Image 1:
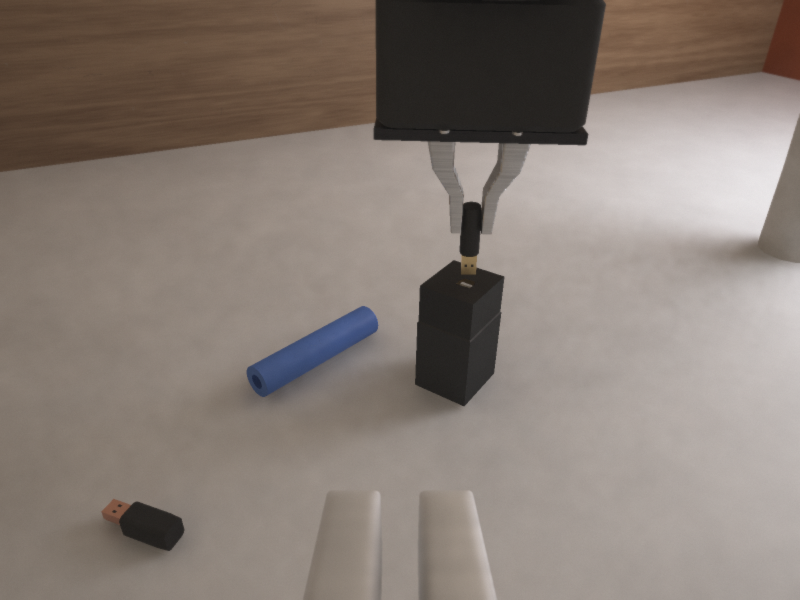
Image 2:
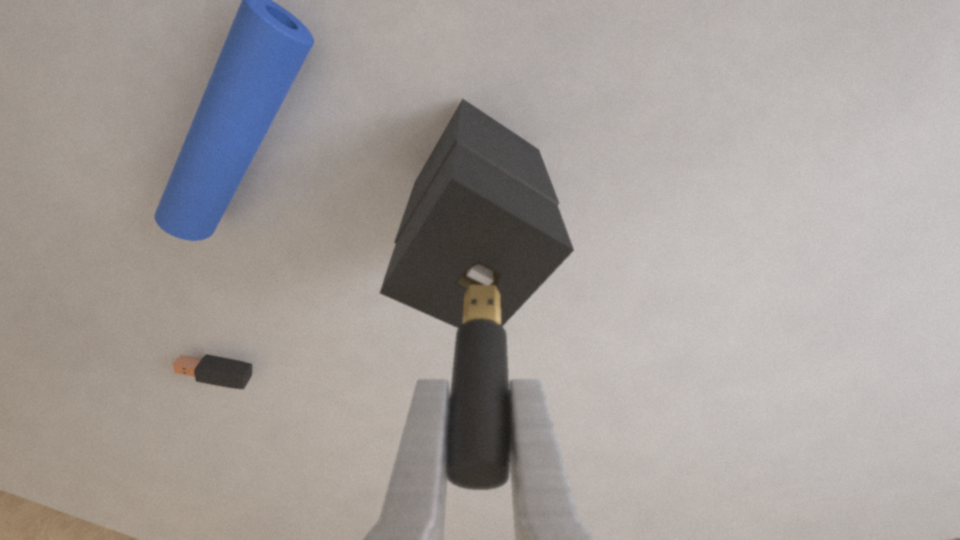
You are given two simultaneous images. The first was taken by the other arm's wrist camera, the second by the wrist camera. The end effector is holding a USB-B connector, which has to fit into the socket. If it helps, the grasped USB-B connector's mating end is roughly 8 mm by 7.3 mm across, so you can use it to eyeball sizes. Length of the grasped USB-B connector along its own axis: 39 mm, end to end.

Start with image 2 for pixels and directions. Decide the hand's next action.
Swing the USB-B connector's rear end 2.3 deg toward the camera, pivoting on its tip. Roll it 32.5 deg clockwise, as seen from its rear end. Move the USB-B connector 0.001 m away from the camera. Then guide it straight in.

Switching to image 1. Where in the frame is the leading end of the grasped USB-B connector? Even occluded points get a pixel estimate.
(468, 271)

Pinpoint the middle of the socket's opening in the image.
(466, 283)

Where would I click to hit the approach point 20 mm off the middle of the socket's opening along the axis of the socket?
(469, 250)

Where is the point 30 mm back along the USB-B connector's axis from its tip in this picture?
(470, 222)

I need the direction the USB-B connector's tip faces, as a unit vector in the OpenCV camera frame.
[0.01, 0.83, 0.56]

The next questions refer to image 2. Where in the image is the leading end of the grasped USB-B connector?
(482, 296)

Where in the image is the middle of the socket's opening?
(480, 279)

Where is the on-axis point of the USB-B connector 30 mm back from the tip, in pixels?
(479, 417)

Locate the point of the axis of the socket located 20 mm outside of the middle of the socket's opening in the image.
(480, 340)

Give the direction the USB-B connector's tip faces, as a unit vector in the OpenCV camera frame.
[0.02, -0.61, 0.79]

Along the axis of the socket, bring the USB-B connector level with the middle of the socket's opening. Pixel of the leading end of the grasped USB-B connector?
(482, 277)

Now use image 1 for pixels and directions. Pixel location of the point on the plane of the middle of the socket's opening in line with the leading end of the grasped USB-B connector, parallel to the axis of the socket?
(467, 282)

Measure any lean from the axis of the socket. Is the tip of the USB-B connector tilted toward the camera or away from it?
away
